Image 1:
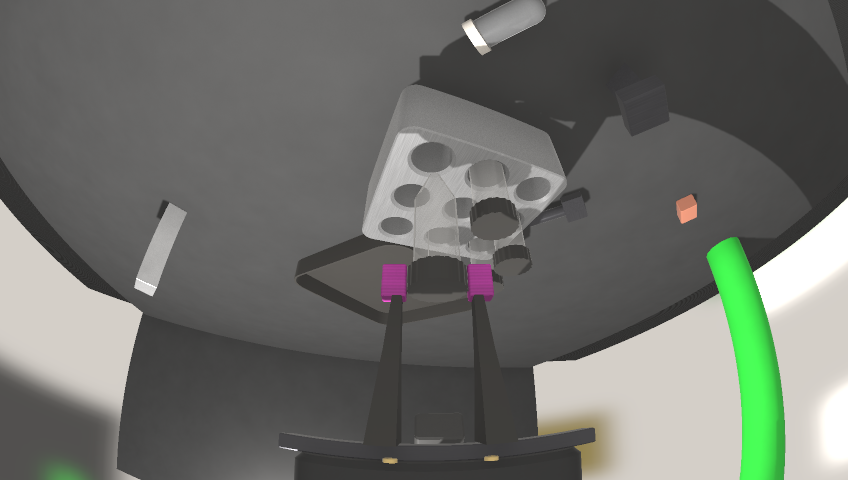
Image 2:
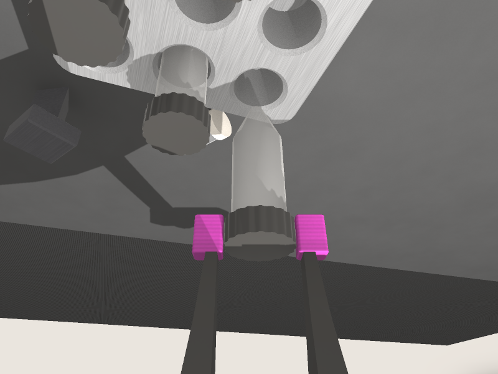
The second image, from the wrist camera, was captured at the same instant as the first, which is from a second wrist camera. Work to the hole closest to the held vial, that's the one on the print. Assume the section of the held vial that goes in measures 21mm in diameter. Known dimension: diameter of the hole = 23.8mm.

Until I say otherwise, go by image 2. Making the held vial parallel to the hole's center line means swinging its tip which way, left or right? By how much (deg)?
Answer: Left, 0.3°
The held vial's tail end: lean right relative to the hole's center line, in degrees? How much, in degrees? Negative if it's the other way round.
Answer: -0.3
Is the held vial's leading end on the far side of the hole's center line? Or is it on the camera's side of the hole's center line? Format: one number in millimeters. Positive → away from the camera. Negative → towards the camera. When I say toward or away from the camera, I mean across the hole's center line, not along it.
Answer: -0.1
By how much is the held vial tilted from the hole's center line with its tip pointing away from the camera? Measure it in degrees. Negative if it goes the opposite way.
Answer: 0.0
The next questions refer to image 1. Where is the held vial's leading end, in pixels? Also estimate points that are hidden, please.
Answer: (434, 175)
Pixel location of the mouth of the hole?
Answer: (431, 160)
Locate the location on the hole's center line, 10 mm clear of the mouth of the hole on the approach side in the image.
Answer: (432, 172)
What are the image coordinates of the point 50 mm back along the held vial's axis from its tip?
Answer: (436, 255)
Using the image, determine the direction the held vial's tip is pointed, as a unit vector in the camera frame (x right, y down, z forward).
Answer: [0.00, -0.84, 0.55]
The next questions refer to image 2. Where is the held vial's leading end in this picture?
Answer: (256, 110)
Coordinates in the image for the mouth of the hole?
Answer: (258, 91)
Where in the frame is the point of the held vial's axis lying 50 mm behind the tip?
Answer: (258, 205)
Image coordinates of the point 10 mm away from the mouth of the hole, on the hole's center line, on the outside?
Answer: (259, 106)
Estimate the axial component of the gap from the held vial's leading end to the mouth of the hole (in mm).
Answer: 12.2 mm
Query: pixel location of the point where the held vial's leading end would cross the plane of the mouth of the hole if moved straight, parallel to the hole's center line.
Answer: (255, 91)
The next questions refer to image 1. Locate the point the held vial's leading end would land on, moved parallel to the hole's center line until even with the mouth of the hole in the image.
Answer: (434, 160)
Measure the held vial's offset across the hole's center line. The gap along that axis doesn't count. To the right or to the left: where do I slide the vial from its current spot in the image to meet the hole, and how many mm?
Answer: To the left, 1.3 mm
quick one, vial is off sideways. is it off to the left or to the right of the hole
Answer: to the right
